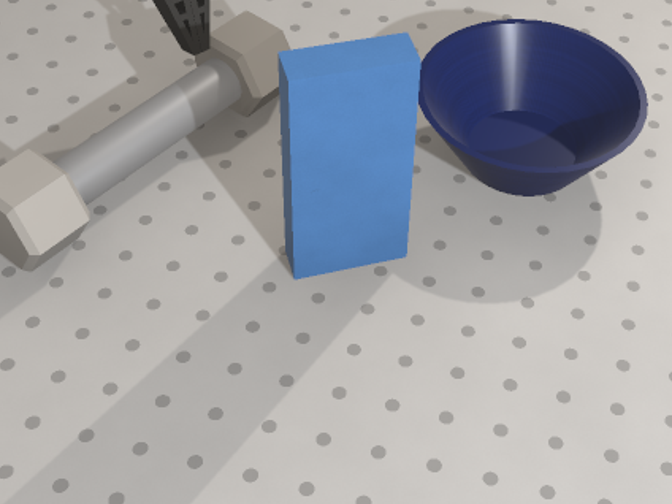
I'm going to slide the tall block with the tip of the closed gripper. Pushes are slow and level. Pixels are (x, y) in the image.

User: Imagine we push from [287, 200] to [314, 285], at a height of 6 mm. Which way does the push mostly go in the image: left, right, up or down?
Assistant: down

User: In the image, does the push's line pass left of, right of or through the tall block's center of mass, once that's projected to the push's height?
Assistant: Left of it

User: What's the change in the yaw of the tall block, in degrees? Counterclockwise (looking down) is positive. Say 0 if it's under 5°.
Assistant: 51
